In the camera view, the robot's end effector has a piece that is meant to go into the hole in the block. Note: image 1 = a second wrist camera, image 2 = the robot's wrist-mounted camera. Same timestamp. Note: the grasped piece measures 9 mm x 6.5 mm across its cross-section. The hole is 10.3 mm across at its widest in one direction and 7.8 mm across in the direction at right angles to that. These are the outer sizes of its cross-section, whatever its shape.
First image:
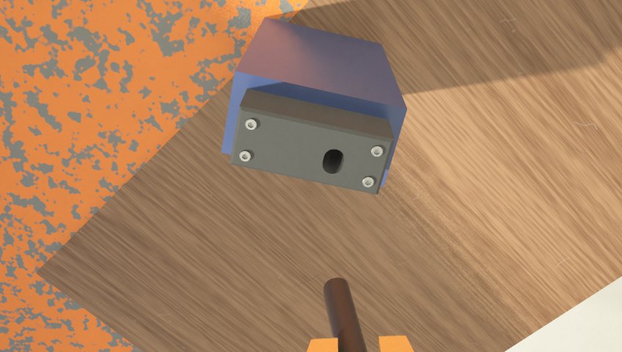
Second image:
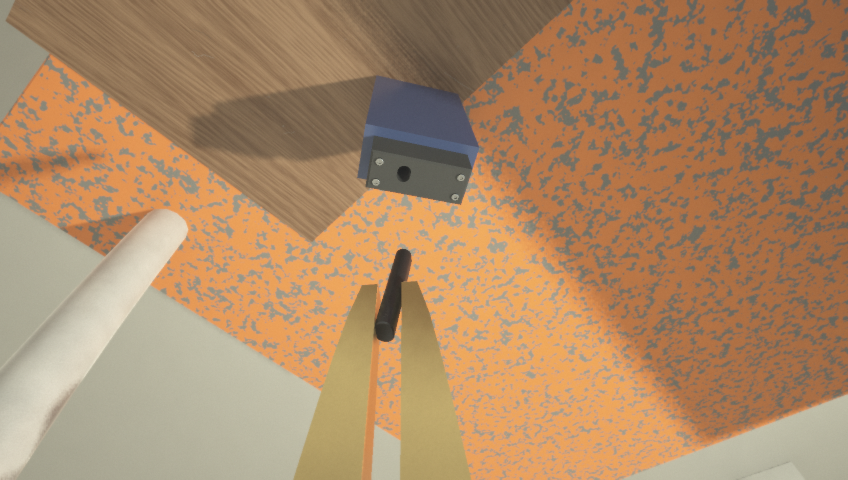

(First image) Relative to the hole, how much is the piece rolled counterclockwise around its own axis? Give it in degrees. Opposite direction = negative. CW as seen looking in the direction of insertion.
16.5
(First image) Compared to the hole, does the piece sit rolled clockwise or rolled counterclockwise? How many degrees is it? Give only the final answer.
counterclockwise, 16.5 degrees
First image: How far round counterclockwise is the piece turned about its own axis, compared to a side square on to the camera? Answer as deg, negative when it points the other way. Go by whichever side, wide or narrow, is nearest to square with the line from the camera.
-8.3
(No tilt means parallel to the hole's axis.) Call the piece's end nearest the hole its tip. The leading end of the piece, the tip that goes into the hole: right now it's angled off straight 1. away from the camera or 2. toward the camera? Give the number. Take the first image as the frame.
2
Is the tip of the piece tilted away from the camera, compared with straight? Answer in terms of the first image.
No
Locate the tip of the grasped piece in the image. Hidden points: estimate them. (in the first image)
(336, 290)
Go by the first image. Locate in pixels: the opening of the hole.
(333, 161)
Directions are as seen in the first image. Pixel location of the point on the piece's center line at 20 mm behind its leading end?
(350, 347)
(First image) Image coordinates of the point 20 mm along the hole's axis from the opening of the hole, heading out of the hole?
(333, 184)
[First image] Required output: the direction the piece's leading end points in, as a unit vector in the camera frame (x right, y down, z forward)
[-0.12, -0.46, 0.88]
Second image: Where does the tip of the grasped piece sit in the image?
(404, 257)
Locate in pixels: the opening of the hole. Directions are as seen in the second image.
(403, 174)
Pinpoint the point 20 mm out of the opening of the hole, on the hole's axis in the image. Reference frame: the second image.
(403, 190)
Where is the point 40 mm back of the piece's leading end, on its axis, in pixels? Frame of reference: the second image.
(386, 323)
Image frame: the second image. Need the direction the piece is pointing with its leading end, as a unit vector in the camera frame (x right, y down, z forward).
[0.11, -0.52, 0.85]
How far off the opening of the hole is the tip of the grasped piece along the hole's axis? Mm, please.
81.0 mm
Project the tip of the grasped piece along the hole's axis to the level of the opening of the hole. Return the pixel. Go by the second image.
(403, 173)
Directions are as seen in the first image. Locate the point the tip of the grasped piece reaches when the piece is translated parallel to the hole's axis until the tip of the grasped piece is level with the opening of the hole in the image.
(333, 162)
